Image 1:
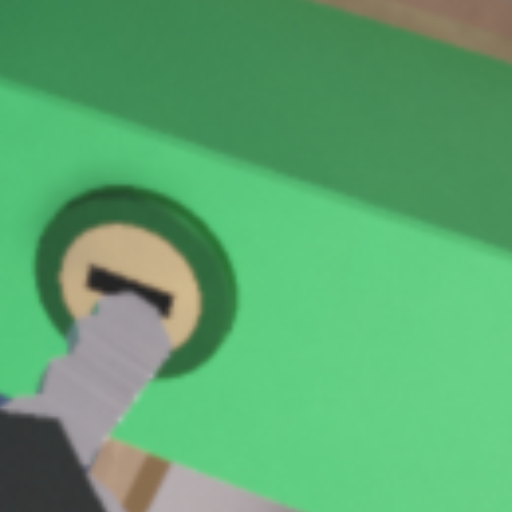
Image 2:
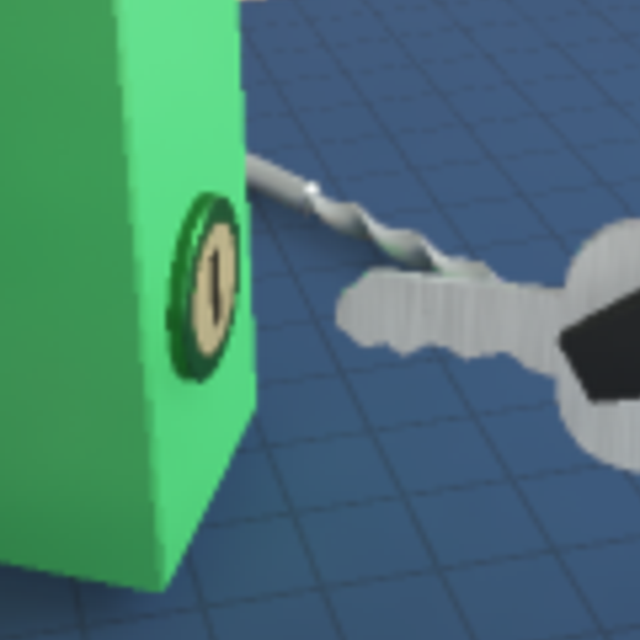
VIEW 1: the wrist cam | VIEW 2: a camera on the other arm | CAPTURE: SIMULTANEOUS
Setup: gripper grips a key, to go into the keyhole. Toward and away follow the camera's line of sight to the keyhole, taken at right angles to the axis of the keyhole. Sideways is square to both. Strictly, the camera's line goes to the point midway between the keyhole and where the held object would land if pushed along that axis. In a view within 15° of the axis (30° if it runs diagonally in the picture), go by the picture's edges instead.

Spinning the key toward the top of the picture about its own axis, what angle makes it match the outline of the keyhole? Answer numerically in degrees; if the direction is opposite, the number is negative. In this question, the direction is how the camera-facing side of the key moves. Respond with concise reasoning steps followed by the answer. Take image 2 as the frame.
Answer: Across its tip, its midline runs from (338, 321) to (340, 296)
Matched to the keyhole, that would run from (339, 319) to (339, 297)
So it's rolled about 16° toward the top of the picture
Final answer: -16
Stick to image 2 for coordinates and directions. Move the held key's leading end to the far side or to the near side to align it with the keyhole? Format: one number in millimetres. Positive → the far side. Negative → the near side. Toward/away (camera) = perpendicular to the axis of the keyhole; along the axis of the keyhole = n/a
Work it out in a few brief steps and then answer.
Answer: Image 2: tip at (339, 308), keyhole at (215, 288)
Image 1: tip at (138, 310), keyhole at (129, 291)
Let g be the gap along the axis, d the offset away from image 2's camera, and s the offset downward in image 2
s ≈ 0.5 mm
In image 2 it looks 12.9 mm out along the axis: 0.96 g + 0.28 d = 12.9
In image 1 it looks 0.8 mm out along the axis: 0.6 g + 0.79 d - 0.15 s = 0.8
Solving: g = 16.8 mm, d = -11.7 mm
Final answer: 11.7
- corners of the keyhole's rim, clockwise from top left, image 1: (89, 262), (175, 294), (169, 319), (84, 287)
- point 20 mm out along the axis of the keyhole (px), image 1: (46, 394)
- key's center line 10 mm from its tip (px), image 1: (92, 370)
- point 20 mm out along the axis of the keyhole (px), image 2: (390, 310)
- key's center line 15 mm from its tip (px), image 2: (487, 326)
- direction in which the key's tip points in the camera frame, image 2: [-0.95, -0.07, 0.32]
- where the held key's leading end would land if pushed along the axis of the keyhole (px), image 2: (184, 289)
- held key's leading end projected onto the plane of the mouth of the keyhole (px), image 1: (203, 225)
